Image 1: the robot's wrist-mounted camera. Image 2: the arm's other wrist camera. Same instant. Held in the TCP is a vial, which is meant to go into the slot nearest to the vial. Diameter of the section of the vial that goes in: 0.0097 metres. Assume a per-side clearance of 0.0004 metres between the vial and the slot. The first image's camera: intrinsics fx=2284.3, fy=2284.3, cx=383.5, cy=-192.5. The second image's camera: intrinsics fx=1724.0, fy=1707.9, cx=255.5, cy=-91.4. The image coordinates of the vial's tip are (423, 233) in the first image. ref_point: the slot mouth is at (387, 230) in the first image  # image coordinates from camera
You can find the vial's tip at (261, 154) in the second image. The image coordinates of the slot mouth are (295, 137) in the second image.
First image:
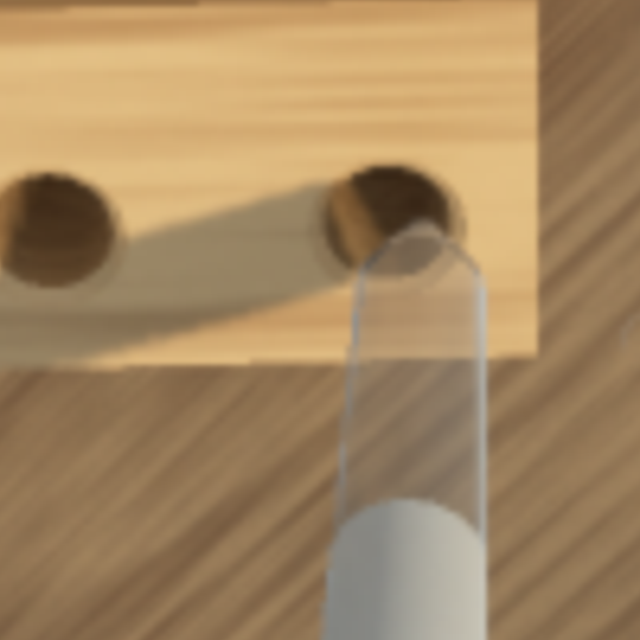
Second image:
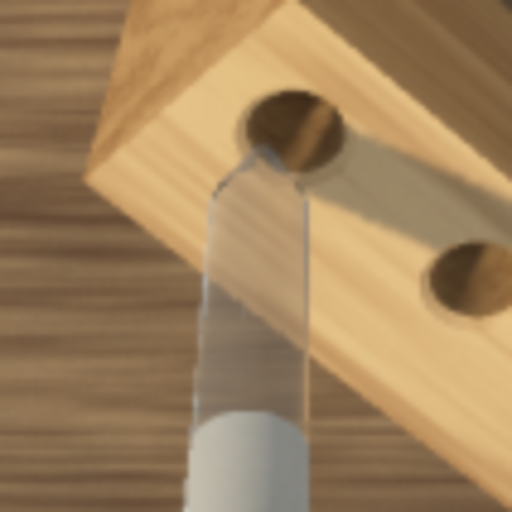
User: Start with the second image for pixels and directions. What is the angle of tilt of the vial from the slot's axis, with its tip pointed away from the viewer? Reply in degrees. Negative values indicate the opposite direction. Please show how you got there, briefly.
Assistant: If it were straight, the vial would be seen about 35° from end-on
It's seen about 37° from end-on
Its rear end leans 37 - 35 = 2° away from the viewer, so its tip points toward the viewer
Final answer: -2

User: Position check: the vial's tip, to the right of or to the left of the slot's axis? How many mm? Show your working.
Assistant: Tip at (261, 154), slot at (295, 137)
Gap along the axis ≈ 3.9 mm
Pushed straight in, it lands at (264, 132)
Its miss has a component of 31.9 px to the left
Scale that way ≈ 9.7 px/mm
Offset = 31.9 / 9.7 = 3.3 mm
Final answer: left, 3.3 mm

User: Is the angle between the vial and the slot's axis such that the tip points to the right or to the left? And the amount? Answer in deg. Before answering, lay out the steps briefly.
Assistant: Tip at (261, 154)
30 mm back along its center line: (253, 366)
If it were straight, that would be at (238, 355)
The difference has a component of 15.5 px to the right
At about 11.66 px/mm, that's 15.5 / 11.66 = 1.3 mm
Its rear end leans asin(1.3 / 30) = 2° that way, so its tip points to the left
Final answer: left, 2°

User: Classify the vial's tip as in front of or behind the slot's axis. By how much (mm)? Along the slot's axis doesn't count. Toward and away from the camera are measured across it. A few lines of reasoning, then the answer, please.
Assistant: The second image: tip at (261, 154), slot at (295, 137)
The first image: tip at (423, 233), slot at (387, 230)
Let g be the gap along the axis, d the offset away from the second image's camera, and s the offset to the right in the second image
s ≈ -3.3 mm
In the second image it looks 1.9 mm out along the axis: 0.57 g + 0.82 d + 0.01 s = 1.9
In the first image it looks 0.4 mm out along the axis: 0.5 g - 0.68 d + 0.53 s = 0.4
Solving: g = 3.9 mm, d = -0.3 mm
Final answer: in front, 0.3 mm

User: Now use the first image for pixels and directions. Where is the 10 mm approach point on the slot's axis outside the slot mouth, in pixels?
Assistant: (390, 297)

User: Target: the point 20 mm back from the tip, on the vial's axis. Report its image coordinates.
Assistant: (416, 380)

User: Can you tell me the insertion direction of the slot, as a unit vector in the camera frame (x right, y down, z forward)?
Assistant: [-0.02, -0.34, 0.94]

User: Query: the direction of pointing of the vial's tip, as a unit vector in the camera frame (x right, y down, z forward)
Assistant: [0.04, -0.34, 0.94]

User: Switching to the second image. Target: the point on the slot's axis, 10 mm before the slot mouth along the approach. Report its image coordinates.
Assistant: (290, 195)

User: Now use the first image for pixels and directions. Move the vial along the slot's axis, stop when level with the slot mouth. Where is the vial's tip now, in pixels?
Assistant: (421, 208)
